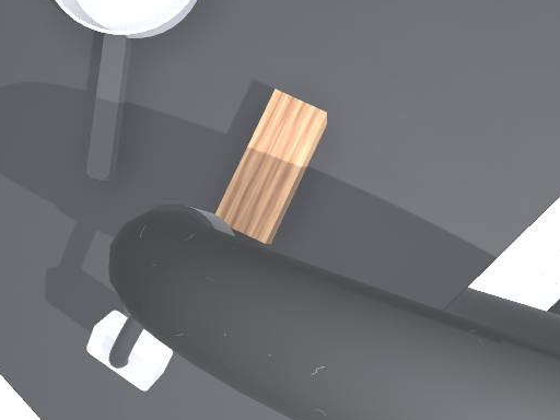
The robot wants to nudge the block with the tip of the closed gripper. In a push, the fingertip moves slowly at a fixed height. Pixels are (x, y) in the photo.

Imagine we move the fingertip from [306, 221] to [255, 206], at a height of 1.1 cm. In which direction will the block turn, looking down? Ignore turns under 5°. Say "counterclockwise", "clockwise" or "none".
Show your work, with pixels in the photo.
In the photo, it goes mostly left.
The center of mass is at [272, 169].
The push's line passes below the center of mass.
Pushing left, below the center of mass, turns it clockwise.
Answer: clockwise
